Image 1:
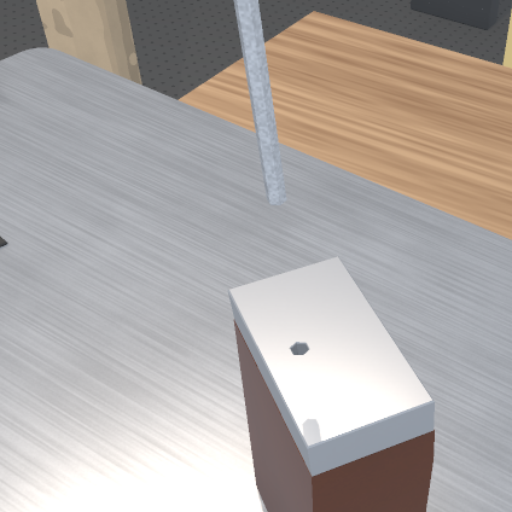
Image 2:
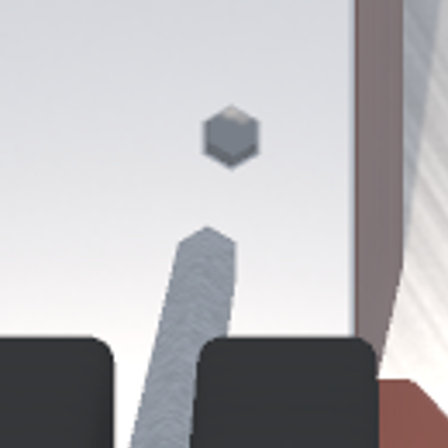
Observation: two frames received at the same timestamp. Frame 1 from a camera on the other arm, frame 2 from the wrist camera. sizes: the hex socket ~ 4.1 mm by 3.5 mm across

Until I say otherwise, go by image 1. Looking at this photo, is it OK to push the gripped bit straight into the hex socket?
Yes. It's lined up and straight, so slide it straight in.
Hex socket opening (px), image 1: (299, 348)
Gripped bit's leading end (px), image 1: (277, 200)
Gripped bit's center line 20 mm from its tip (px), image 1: (260, 95)
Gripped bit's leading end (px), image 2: (207, 258)
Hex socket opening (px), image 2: (231, 137)
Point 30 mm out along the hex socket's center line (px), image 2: (214, 228)
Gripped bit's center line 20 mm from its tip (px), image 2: (190, 347)
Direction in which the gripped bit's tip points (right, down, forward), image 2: [0.00, -0.02, 1.00]
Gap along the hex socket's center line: 38.0 mm
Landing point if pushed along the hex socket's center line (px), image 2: (230, 137)
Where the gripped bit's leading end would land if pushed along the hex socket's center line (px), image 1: (299, 348)
